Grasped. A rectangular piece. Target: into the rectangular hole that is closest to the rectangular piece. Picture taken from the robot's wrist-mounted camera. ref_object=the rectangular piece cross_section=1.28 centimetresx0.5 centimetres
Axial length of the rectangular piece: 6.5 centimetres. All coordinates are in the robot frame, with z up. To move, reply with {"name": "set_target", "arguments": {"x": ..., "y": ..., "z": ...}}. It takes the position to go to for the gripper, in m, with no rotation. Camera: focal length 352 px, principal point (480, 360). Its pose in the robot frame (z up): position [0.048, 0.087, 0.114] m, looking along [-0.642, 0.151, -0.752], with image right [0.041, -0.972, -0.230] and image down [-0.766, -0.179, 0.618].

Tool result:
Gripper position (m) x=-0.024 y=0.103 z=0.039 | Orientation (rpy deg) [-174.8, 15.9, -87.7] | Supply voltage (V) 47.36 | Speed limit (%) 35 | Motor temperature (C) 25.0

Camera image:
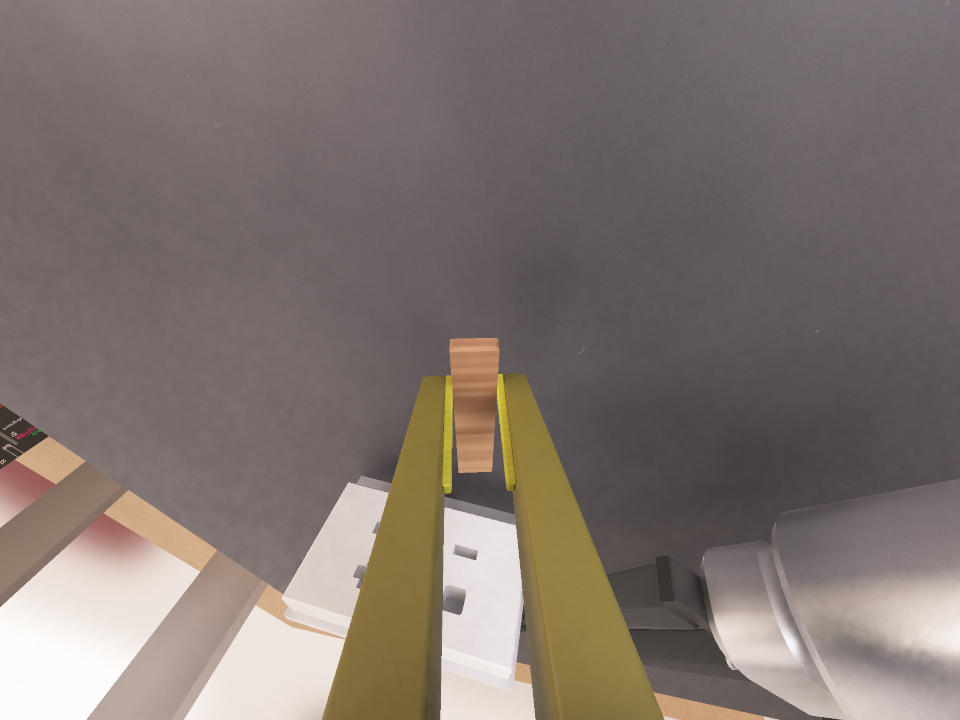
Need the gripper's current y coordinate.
0.103
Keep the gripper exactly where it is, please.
{"name": "set_target", "arguments": {"x": -0.024, "y": 0.103, "z": 0.039}}
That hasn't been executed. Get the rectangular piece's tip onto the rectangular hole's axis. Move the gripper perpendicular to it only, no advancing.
{"name": "set_target", "arguments": {"x": -0.024, "y": 0.105, "z": 0.039}}
